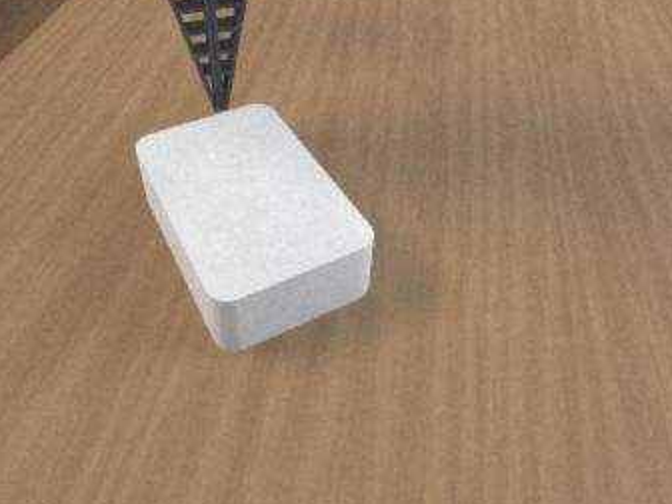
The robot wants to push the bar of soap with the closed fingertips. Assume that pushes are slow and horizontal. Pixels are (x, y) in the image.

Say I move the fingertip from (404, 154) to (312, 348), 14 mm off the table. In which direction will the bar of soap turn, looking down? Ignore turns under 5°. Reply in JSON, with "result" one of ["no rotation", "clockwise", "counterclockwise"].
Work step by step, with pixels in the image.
In the image, it goes mostly down.
The center of mass is at (247, 211). Projected to the push's height, it's at (246, 207).
The push's line passes right of the center of mass.
Pushing down, right of the center of mass, turns it clockwise.
Answer: {"result": "clockwise"}
